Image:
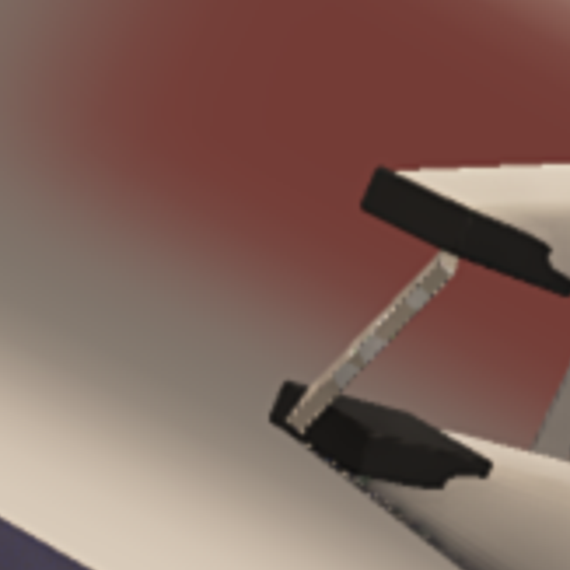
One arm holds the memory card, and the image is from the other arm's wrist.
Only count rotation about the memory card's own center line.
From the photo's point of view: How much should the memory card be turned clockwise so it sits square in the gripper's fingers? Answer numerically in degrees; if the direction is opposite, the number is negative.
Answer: -20.2
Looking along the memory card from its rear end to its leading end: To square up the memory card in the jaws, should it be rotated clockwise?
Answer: yes
